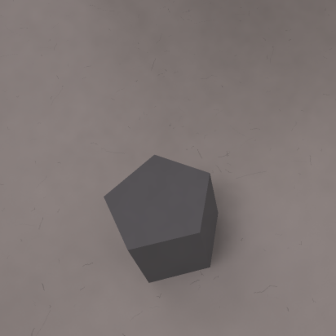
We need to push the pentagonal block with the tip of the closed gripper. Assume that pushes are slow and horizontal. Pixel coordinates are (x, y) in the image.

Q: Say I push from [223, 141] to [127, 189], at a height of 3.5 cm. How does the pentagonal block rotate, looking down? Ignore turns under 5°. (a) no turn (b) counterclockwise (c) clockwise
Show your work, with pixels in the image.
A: In the image, it goes mostly left.
The center of mass is at [167, 219]. Projected to the push's height, it's at [162, 207].
The push's line passes above the center of mass.
Pushing left, above the center of mass, turns it counterclockwise.
Answer: b
